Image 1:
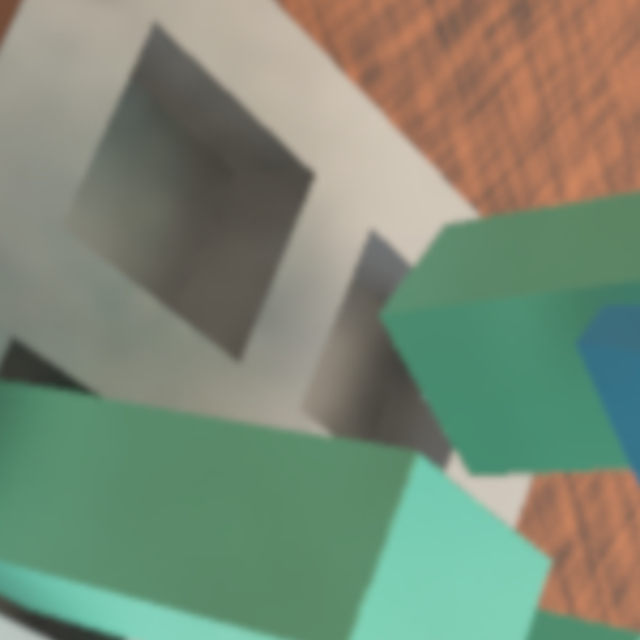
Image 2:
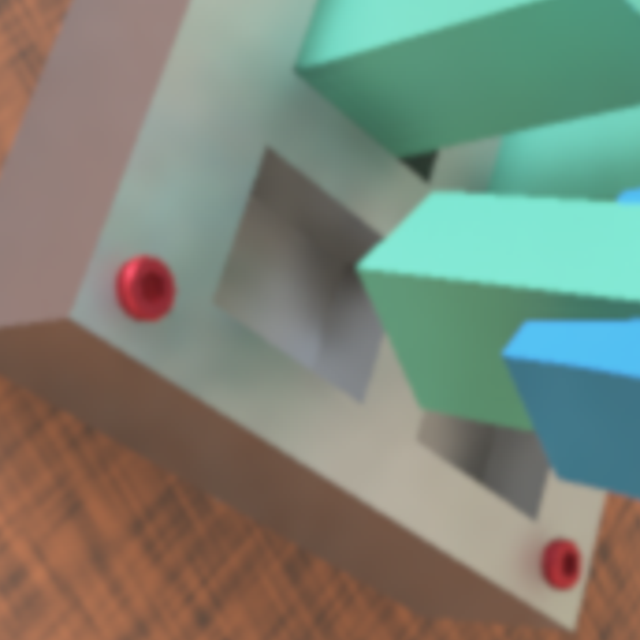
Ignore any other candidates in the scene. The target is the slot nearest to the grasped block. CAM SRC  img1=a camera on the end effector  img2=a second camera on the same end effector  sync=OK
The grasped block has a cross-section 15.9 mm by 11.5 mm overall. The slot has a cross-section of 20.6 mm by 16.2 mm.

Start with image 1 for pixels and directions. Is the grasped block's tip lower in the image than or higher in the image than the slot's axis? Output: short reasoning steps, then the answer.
Leading end at [455, 350], slot at [402, 373]
Gap along the axis ≈ 8.8 mm
Pushed straight in, it lands at [366, 339]
Its miss has a component of 28.9 px up in the image
Scale that way ≈ 12.3 px/mm
Offset = 28.9 / 12.3 = 2.3 mm
So: Higher

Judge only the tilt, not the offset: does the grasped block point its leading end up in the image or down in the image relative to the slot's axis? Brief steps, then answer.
Leading end at [455, 350]
10 mm back along its center line: [566, 338]
If it were straight, that would be at [566, 363]
The difference has a component of 25.2 px up in the image
At about 13.69 px/mm, that's 25.2 / 13.69 = 1.8 mm
Its rear end leans asin(1.8 / 10) = 10° that way, so its leading end points down in the image
So: Down

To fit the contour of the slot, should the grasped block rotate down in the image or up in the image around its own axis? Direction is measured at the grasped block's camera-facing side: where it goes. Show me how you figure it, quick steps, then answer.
Across its leading end, its midline runs from [410, 268] to [497, 429]
Matched to the slot, that would run from [396, 302] to [510, 394]
So it's rolled about 25° up in the image
So: Down

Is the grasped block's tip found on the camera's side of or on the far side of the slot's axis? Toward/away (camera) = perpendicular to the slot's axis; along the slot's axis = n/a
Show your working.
Image 1: leading end at [455, 350], slot at [402, 373]
Image 2: leading end at [425, 300], slot at [315, 277]
Let g be the gap along the axis, d the offset away from image 1's camera, and s the offset downward in image 1
s ≈ -2.4 mm
In image 1 it looks 3.8 mm out along the axis: 0.8 g + 0.6 d + 0.01 s = 3.8
In image 2 it looks 9.5 mm out along the axis: 0.71 g - 0.69 d + 0.15 s = 9.5
Solving: g = 8.7 mm, d = -5.3 mm
So: Camera's side

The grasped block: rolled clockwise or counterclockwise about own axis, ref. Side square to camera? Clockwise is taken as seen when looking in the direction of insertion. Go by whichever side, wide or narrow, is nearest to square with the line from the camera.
Counterclockwise
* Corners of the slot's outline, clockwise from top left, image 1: [371, 226], [492, 341], [431, 511], [299, 409]
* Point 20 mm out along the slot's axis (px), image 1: [613, 401]
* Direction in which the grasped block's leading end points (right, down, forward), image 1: [-0.74, 0.10, 0.66]
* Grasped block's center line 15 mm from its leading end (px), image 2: [560, 318]
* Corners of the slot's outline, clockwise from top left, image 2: [266, 144], [407, 255], [362, 405], [211, 302]
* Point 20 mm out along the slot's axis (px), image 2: [484, 253]
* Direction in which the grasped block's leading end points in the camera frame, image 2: [-0.66, -0.12, 0.75]
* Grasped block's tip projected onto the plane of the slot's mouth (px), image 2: [355, 308]

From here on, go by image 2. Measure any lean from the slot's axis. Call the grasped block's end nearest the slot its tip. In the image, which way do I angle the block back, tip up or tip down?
Tip down

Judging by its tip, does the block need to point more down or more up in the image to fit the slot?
down
